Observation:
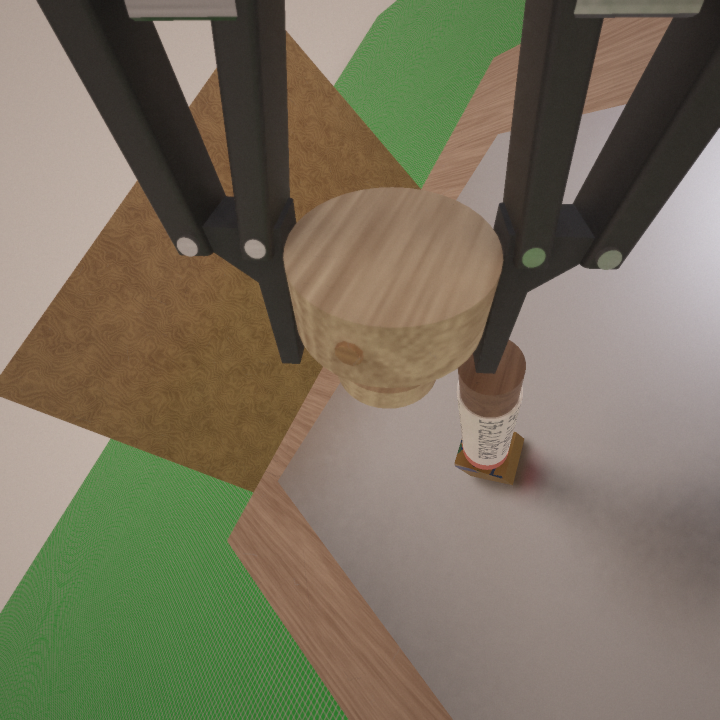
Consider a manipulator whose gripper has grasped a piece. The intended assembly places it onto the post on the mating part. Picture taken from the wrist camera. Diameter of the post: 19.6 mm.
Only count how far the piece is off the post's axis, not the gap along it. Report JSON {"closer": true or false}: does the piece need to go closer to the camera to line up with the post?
{"closer": true}
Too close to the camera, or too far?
Too far.
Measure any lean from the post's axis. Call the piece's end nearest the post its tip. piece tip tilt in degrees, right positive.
-13
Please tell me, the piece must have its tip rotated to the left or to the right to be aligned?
To the right.
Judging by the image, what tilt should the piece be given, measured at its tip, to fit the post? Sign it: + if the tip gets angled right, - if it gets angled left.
13°
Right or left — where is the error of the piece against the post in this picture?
Left
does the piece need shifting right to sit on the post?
yes
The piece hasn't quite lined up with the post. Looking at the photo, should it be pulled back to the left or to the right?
It should be pulled back to the right.
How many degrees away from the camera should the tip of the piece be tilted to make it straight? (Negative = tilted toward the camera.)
11°
